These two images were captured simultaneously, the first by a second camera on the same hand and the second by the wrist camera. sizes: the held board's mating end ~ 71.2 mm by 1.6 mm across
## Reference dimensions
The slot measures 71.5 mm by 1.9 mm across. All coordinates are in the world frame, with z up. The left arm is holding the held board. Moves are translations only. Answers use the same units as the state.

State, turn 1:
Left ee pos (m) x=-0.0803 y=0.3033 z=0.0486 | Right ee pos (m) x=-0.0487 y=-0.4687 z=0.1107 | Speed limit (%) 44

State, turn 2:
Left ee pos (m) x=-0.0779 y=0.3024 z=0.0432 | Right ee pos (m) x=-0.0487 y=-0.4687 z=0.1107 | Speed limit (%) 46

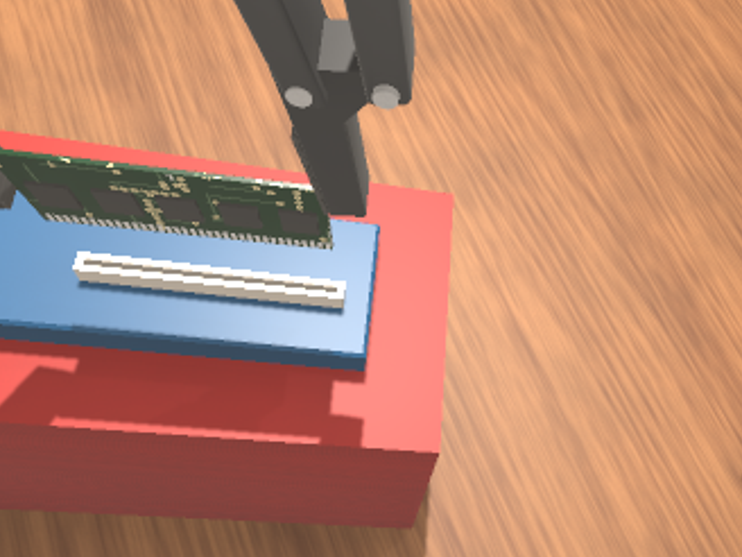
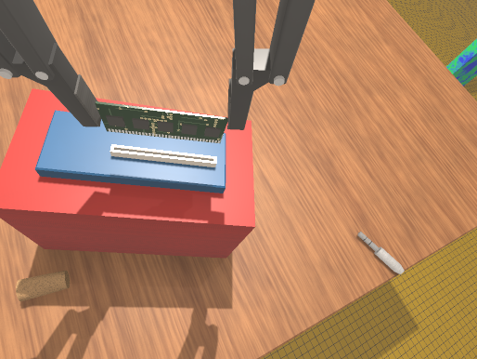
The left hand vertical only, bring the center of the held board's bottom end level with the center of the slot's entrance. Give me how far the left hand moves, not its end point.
x=0.0000 y=0.0000 z=-0.0269
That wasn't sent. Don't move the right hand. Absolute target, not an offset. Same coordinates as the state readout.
x=-0.0487 y=-0.4687 z=0.1107
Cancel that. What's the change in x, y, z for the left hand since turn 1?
x=0.0024 y=-0.0009 z=-0.0054
